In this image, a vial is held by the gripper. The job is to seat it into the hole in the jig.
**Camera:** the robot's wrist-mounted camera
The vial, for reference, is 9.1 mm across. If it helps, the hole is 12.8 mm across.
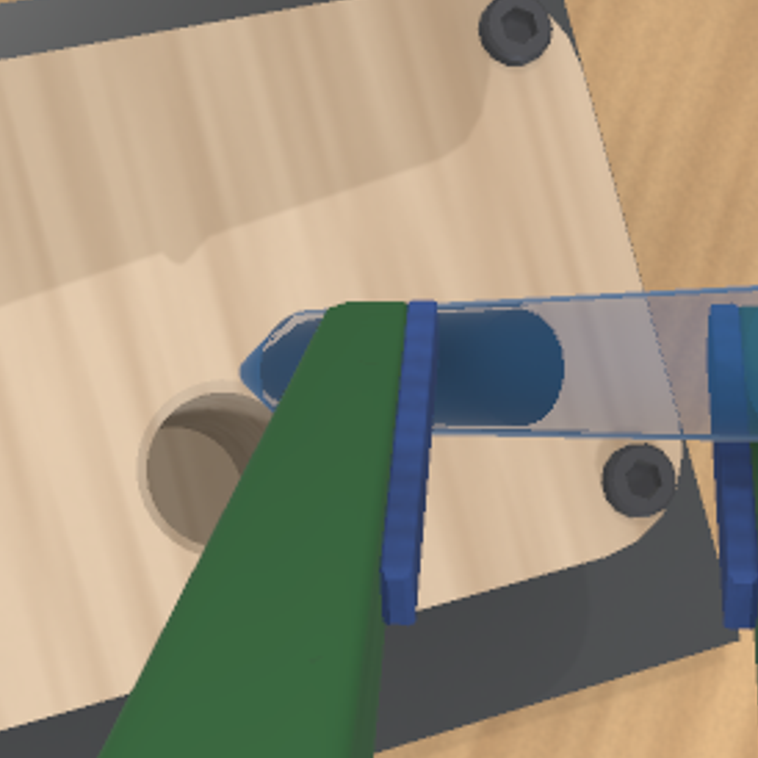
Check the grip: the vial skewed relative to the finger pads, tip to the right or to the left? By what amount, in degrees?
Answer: 41° left

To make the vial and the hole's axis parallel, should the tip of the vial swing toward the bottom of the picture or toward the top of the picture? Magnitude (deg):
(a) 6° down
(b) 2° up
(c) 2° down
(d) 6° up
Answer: a

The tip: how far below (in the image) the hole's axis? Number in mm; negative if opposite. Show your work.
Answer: Tip at [251, 372], hole at [227, 468]
Gap along the axis ≈ 11.2 mm
Pushed straight in, it lands at [224, 391]
Its miss has a component of 77.2 px toward the top of the picture
Scale that way ≈ 12.2 px/mm
Offset = 77.2 / 12.2 = 6.3 mm
Final answer: -6.3

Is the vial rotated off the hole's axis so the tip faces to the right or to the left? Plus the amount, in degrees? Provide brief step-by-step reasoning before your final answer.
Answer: Tip at [251, 372]
50 mm back along its center line: [709, 364]
If it were straight, that would be at [431, 247]
The difference has a component of 299.8 px to the right
At about 16.36 px/mm, that's 299.8 / 16.36 = 18.3 mm
Its rear end leans asin(18.3 / 50) = 21° that way, so its tip points to the left
Final answer: 21° left
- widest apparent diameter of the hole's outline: 157 px
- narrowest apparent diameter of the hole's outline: 154 px
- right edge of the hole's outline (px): [304, 471]
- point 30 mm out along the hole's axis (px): [310, 425]
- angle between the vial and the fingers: 55°
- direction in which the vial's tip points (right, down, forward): [-0.65, 0.03, 0.76]
